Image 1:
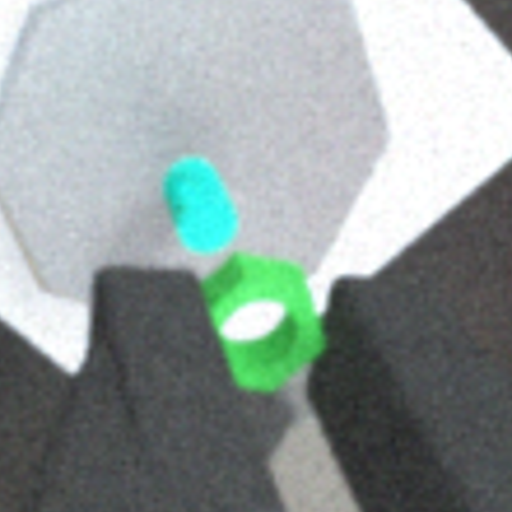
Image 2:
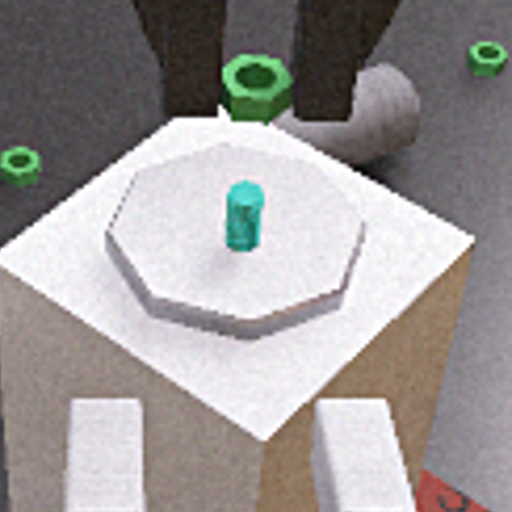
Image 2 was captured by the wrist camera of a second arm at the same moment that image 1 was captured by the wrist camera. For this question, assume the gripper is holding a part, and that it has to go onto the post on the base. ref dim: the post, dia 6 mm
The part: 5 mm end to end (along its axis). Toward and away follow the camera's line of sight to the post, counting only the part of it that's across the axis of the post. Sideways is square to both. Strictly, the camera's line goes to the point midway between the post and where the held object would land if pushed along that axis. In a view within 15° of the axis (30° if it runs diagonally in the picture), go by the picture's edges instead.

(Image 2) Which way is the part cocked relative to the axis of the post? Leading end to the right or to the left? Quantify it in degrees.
0 degrees
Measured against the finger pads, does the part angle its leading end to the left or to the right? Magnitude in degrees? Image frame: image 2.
Hard to tell from this view: probably between 9 degrees left and 20 degrees right. I'd look again from closer, or from another side.
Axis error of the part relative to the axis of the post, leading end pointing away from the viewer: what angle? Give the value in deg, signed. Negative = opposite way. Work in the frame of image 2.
0
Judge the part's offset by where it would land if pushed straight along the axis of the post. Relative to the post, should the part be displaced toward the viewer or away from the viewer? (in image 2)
Toward the viewer
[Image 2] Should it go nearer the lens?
Yes
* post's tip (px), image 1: (208, 227)
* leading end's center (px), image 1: (247, 306)
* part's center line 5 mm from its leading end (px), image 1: (259, 336)
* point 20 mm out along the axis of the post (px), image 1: (251, 329)
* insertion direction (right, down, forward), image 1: [-0.03, -0.55, 0.83]
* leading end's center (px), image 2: (253, 103)
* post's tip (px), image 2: (246, 193)
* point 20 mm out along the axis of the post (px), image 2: (254, 93)
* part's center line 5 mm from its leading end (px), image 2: (255, 77)
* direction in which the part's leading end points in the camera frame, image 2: [0.00, 0.68, 0.73]
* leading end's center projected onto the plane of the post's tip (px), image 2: (246, 189)
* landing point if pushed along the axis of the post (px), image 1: (209, 219)
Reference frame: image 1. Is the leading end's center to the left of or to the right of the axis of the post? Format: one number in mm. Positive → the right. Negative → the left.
0.4
